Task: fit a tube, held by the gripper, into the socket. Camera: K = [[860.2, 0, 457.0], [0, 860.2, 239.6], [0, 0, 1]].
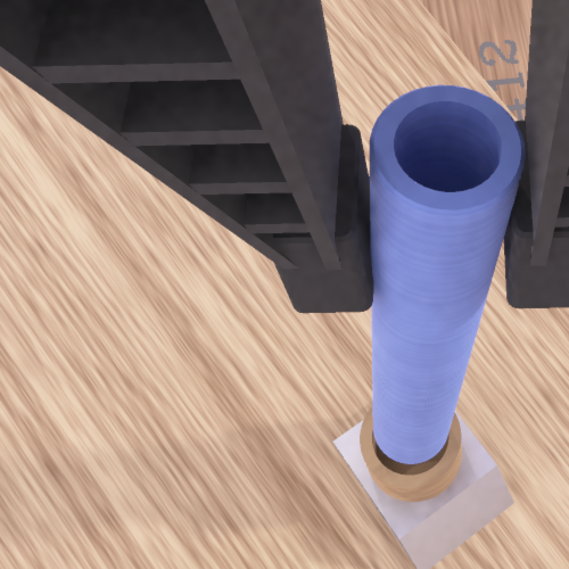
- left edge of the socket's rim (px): (372, 445)
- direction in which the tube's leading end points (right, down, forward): [-0.08, 0.46, 0.88]
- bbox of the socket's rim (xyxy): [372, 399, 448, 475]
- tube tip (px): (411, 425)

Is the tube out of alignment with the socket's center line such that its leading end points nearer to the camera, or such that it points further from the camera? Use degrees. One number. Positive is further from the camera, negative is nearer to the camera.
3

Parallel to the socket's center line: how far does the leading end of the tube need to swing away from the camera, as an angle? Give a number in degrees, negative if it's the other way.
-3
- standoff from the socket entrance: 4.0 mm

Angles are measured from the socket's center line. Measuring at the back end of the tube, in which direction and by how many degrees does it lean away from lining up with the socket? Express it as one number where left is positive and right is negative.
-5°

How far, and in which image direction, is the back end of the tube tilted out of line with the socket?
5° to the right
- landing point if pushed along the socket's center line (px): (412, 431)
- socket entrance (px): (410, 436)

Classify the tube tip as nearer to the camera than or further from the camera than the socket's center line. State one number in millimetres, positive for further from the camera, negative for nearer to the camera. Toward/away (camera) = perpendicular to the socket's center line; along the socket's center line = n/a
1.0

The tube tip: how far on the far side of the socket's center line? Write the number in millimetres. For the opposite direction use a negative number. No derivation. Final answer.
1.0
